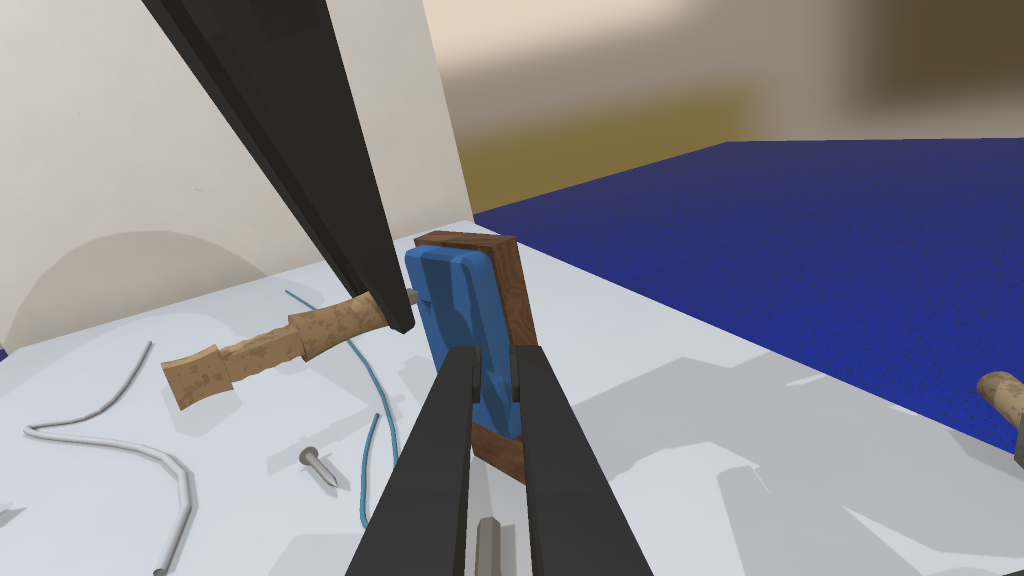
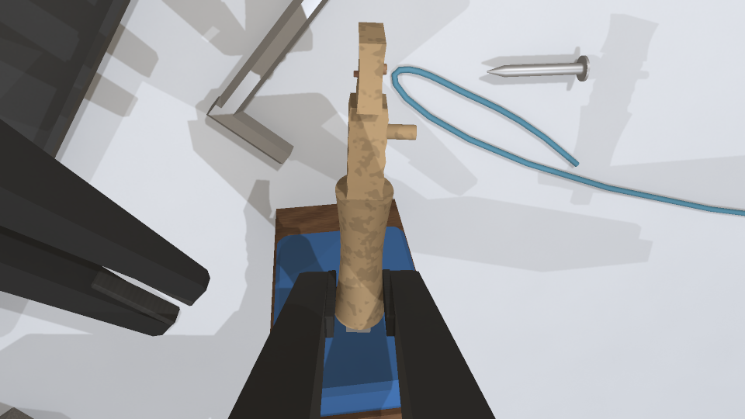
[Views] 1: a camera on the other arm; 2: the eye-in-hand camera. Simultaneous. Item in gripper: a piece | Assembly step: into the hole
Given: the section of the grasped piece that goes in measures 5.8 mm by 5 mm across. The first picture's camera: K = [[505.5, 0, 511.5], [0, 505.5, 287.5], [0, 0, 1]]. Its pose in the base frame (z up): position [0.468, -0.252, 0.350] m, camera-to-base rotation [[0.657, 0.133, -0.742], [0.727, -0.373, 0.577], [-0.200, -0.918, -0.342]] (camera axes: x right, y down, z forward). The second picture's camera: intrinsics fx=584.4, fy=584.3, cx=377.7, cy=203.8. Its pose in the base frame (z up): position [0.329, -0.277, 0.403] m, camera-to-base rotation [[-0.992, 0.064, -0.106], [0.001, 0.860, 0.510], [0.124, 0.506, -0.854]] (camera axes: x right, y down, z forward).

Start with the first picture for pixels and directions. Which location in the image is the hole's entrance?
(427, 305)
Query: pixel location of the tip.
(415, 294)
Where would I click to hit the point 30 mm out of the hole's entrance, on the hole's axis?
(354, 341)
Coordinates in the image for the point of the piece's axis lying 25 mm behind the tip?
(343, 321)
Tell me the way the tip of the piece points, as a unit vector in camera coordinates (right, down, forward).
[0.77, -0.32, 0.56]
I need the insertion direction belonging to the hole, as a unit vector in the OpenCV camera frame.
[0.71, -0.38, 0.59]
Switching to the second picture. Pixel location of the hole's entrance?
(398, 323)
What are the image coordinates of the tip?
(358, 327)
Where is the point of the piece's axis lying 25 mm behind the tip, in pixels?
(361, 244)
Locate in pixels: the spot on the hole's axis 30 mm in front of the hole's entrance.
(398, 229)
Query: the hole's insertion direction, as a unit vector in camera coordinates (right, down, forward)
[0.02, 0.86, 0.51]
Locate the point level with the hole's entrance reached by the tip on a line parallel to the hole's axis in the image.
(359, 356)
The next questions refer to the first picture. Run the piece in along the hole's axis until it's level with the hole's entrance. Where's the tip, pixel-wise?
(437, 283)
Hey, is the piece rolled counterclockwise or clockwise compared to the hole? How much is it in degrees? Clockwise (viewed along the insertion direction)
5° clockwise
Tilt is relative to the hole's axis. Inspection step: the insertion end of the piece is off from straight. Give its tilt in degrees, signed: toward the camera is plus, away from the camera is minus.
3°
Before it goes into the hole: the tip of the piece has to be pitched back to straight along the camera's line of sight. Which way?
Away from the lens
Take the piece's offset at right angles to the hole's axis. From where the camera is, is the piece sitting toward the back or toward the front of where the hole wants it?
front
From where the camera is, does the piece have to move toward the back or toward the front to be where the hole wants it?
back
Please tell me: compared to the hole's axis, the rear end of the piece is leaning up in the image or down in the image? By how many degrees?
4° up
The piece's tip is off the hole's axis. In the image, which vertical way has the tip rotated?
Down
